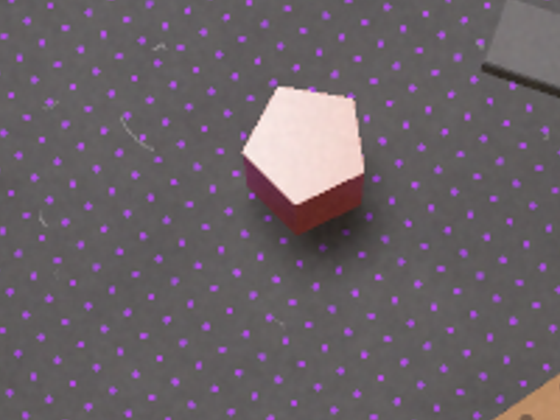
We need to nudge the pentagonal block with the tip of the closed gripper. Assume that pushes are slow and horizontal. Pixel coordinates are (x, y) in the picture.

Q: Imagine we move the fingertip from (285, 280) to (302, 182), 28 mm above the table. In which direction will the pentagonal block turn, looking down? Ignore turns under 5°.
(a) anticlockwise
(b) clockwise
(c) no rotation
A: c
